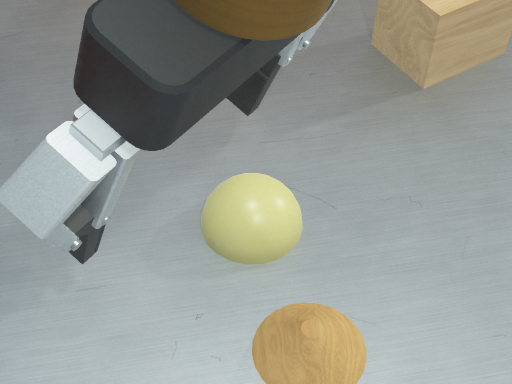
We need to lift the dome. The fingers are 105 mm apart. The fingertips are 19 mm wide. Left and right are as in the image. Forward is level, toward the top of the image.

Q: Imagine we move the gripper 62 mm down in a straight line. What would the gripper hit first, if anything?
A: The dome
